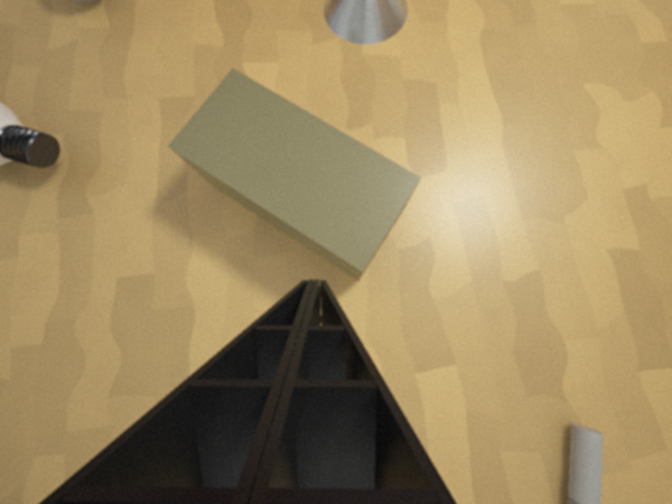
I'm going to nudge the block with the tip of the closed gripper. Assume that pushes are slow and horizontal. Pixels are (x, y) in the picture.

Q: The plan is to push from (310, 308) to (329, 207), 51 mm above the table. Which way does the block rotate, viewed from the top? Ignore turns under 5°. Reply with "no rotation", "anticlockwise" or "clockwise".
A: anticlockwise

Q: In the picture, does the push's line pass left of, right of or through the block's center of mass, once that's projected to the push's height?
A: Right of it

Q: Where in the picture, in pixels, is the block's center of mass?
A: (300, 182)

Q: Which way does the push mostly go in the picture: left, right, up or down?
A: up
